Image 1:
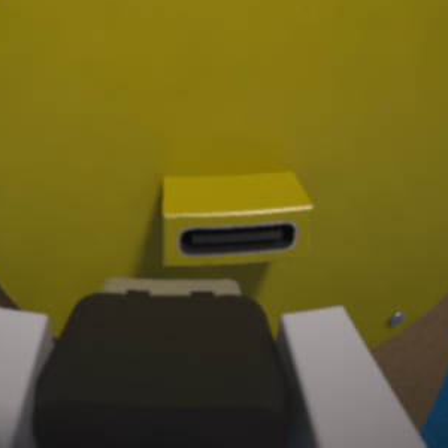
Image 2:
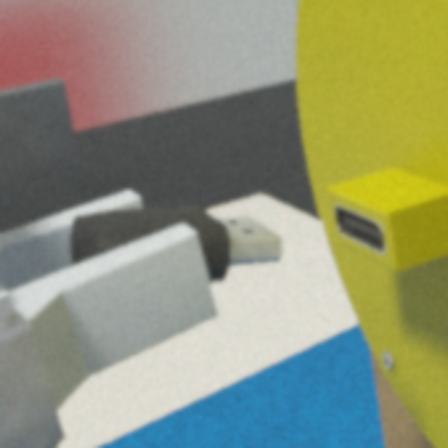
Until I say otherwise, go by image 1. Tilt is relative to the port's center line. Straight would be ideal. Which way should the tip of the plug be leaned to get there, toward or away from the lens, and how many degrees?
Toward the lens, 13°

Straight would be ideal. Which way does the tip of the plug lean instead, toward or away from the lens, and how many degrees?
Away from the lens, 13°

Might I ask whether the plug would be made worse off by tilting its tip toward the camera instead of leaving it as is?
No

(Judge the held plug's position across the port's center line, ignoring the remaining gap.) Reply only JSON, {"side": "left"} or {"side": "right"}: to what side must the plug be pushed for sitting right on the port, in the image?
{"side": "right"}

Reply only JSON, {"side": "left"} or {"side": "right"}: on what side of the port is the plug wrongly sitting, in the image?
{"side": "left"}
